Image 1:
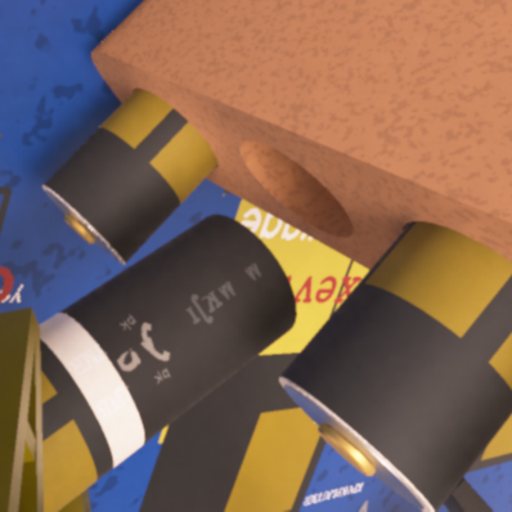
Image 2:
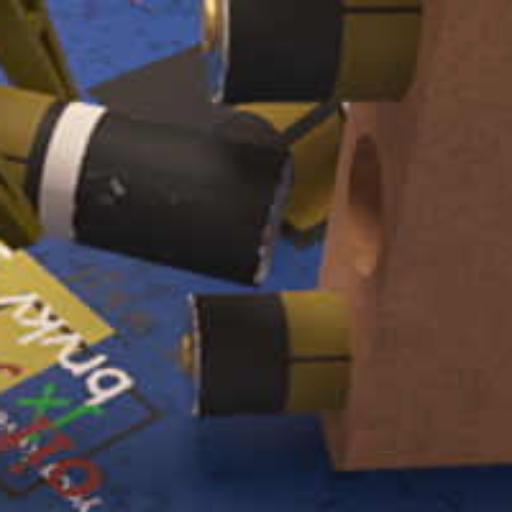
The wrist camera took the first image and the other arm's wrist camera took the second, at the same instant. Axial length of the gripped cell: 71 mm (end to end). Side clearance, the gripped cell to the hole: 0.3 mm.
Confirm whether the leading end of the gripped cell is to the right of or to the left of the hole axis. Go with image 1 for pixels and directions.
Right

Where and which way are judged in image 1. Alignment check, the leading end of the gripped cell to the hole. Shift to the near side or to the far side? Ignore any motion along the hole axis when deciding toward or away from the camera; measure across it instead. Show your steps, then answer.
Image 1: tip at [246, 272], hole at [294, 189]
Image 2: tip at [275, 221], hole at [363, 205]
Let g be the gap along the axis, d the offset away from image 1's camera, and s the offset to the right in image 1
s ≈ 3.0 mm
In image 1 it looks 14.5 mm out along the axis: 0.96 g + 0.3 d = 14.5
In image 2 it looks 2.0 mm across the axis (down is positive): 0.97 d - 0.23 s = 2.0
Solving: g = 14.2 mm, d = 2.8 mm
Final answer: Near side

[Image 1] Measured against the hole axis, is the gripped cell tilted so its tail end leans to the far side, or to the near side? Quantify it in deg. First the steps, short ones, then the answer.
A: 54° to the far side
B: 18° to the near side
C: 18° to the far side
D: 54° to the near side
If it were straight, the gripped cell would be seen about 80° from end-on
It's seen about 62° from end-on
Its tail end leans 80 - 62 = 18° to the near side, so its tip points to the far side
Final answer: B

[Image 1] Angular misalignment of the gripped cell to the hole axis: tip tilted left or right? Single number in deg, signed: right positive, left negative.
11
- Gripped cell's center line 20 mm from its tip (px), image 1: [146, 344]
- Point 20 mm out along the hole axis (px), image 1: [209, 284]
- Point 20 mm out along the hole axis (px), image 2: [234, 209]
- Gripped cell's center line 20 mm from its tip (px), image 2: [148, 191]
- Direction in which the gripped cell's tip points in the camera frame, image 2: [0.96, 0.25, -0.14]
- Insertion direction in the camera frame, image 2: [1.00, -0.04, 0.08]
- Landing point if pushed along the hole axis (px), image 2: [369, 218]
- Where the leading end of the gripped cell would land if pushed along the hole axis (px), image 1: [305, 205]
